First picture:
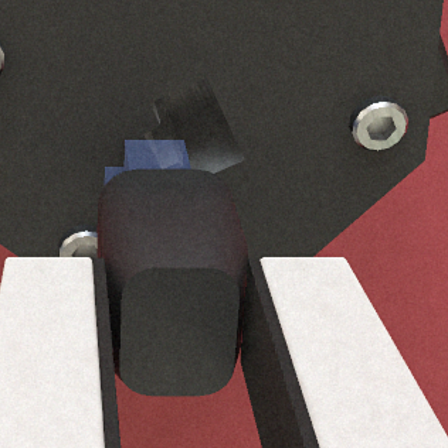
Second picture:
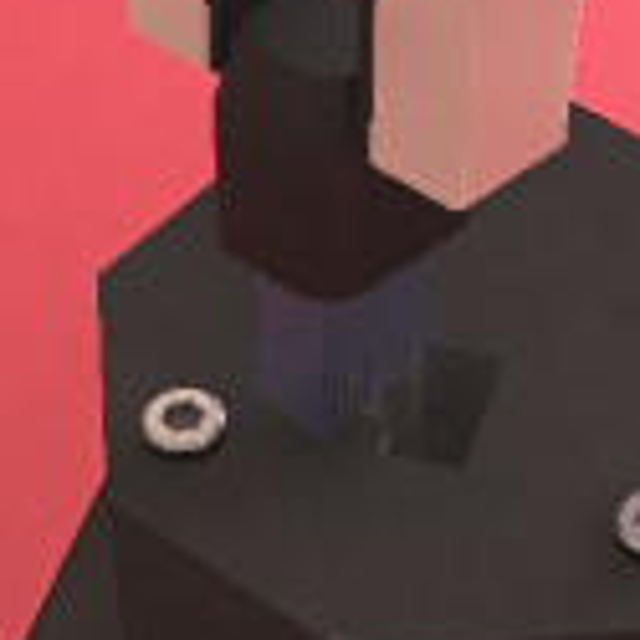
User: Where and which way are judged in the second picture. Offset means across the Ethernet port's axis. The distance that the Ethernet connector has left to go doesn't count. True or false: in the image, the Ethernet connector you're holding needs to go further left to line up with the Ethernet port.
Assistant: False

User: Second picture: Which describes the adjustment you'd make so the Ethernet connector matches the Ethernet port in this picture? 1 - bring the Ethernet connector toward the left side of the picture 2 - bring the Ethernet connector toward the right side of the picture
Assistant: 2

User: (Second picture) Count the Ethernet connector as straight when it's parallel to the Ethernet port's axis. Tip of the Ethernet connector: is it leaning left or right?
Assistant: Left.

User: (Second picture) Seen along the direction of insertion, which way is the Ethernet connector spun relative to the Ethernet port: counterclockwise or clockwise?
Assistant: It's spun clockwise.

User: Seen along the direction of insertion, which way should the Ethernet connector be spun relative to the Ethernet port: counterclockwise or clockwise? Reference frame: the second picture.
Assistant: It should be spun counterclockwise.

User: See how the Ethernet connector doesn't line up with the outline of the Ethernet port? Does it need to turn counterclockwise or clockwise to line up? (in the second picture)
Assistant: counterclockwise

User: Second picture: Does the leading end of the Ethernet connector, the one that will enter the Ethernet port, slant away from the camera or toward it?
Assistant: toward

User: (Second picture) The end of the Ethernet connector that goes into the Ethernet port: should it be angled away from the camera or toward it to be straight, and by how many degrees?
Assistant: Away from the camera, 7°

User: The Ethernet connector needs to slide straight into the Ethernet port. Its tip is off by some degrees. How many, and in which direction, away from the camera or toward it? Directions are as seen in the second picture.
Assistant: 7 degrees, toward the camera.
